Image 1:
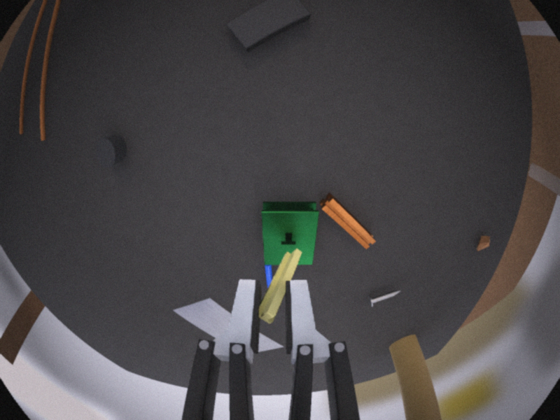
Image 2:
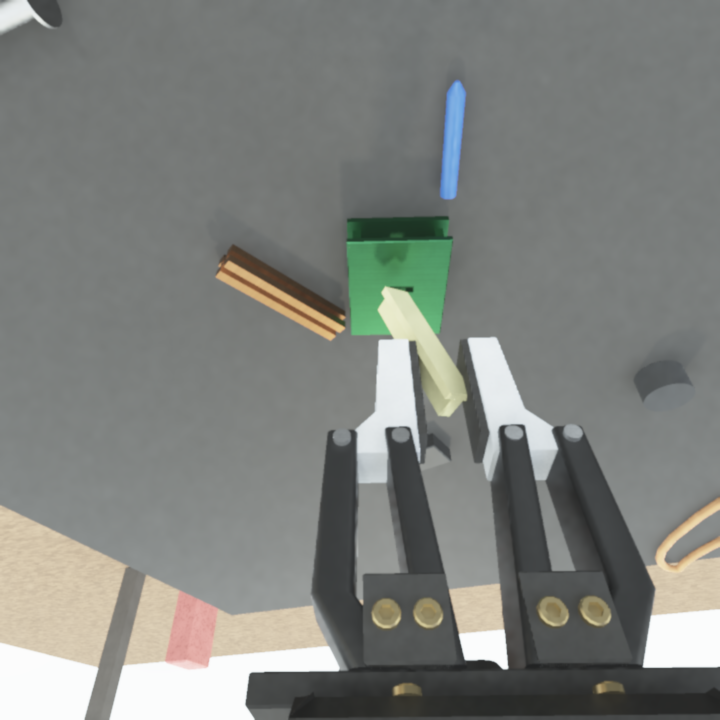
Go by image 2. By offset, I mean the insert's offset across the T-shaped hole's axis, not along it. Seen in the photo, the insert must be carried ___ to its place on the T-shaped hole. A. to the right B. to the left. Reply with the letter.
A

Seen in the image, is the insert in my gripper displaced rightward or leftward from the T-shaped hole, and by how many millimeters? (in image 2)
Leftward, 3.9 mm

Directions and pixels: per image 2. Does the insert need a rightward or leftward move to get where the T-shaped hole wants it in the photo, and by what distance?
Rightward, 3.9 mm

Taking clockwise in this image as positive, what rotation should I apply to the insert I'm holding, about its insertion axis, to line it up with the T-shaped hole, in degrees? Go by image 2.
-32°

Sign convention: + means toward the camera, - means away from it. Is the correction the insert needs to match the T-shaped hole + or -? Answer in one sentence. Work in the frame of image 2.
The correction is -.

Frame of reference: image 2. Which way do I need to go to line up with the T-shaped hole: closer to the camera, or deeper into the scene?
Deeper into the scene.

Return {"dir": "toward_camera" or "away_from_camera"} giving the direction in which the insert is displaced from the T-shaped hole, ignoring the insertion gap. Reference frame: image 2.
{"dir": "toward_camera"}

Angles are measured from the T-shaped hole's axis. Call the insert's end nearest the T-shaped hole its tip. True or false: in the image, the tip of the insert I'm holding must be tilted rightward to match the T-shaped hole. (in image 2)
True

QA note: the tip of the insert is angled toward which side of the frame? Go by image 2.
Left

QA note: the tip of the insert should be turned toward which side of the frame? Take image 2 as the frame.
Right
